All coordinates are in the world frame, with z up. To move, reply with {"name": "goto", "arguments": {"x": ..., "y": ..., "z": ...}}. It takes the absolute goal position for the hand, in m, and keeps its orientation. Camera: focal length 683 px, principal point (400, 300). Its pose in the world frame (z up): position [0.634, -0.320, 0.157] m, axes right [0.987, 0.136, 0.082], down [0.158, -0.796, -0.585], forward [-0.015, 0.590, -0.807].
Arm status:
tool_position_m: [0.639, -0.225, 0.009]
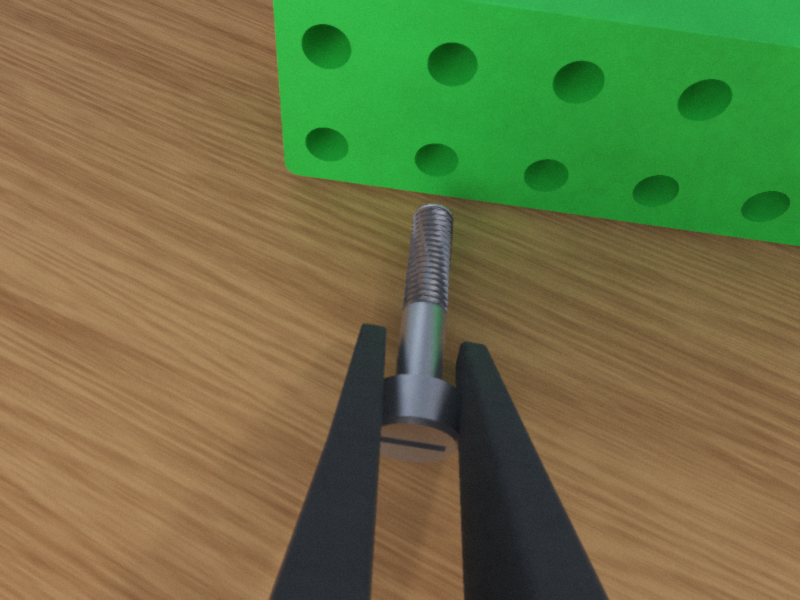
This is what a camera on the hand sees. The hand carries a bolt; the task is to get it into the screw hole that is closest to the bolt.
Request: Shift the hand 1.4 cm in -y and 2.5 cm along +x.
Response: {"name": "goto", "arguments": {"x": 0.664, "y": -0.239, "z": 0.009}}
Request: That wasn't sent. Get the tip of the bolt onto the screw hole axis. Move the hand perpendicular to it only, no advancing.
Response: {"name": "goto", "arguments": {"x": 0.638, "y": -0.225, "z": 0.013}}
